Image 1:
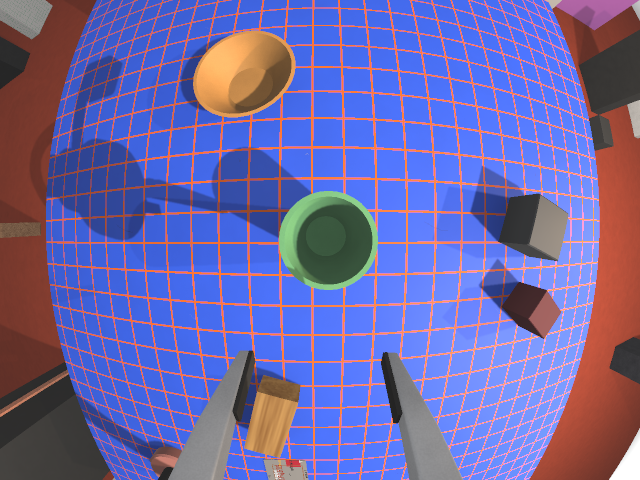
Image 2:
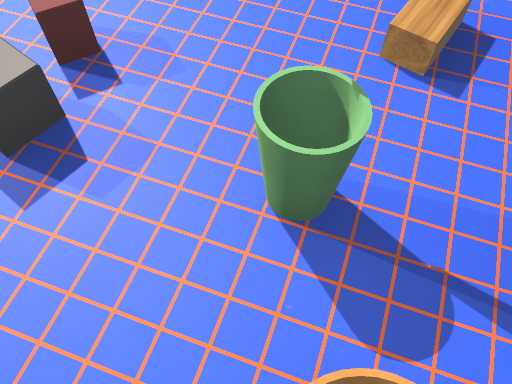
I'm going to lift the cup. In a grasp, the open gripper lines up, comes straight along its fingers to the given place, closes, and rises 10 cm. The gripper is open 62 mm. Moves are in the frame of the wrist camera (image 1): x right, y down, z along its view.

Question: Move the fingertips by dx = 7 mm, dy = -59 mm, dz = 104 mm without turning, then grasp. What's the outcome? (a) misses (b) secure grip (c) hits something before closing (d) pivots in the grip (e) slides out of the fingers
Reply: b

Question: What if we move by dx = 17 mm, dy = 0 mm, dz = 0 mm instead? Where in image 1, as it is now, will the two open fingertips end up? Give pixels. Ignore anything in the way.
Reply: (288, 357) and (414, 354)

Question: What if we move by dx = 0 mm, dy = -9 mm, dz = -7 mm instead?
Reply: (250, 343) and (385, 345)

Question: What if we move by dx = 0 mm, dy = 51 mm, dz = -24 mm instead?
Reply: (253, 463) and (382, 464)

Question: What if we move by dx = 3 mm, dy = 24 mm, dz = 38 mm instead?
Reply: (274, 366) and (371, 367)

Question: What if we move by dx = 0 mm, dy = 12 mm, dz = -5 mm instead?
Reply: (254, 382) and (382, 383)

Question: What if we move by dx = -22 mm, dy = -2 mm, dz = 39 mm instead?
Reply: (234, 326) and (333, 330)

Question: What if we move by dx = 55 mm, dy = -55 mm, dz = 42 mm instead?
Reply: (358, 242) and (451, 243)

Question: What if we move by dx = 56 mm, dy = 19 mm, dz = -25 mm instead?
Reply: (375, 416) and (497, 397)
